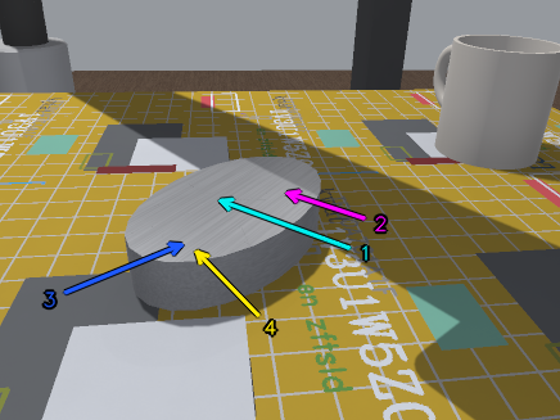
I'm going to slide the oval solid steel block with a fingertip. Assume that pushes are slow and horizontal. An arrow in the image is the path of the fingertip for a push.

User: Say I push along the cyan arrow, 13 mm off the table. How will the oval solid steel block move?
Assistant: It slides, and turns counterclockwise by about 20° (seen from above).
